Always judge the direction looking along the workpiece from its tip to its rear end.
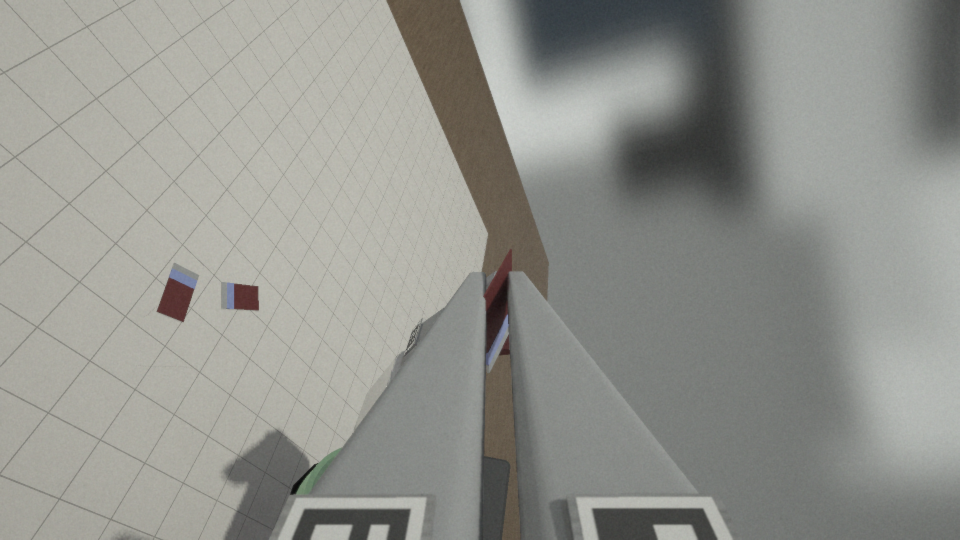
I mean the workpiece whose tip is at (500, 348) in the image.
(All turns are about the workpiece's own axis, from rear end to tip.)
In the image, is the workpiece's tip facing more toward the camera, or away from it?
away
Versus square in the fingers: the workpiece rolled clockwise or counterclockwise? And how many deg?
23° counterclockwise
